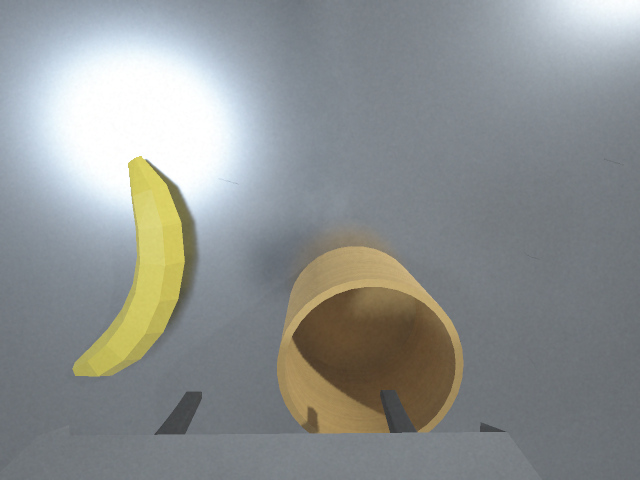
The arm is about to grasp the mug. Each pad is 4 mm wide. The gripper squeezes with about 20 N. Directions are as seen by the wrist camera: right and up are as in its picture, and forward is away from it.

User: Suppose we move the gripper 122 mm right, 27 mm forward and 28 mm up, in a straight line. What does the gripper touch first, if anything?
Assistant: The mug

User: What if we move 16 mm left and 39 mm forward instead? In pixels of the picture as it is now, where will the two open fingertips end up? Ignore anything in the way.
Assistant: (193, 364) and (337, 364)

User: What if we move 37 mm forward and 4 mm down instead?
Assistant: (223, 374) and (369, 373)
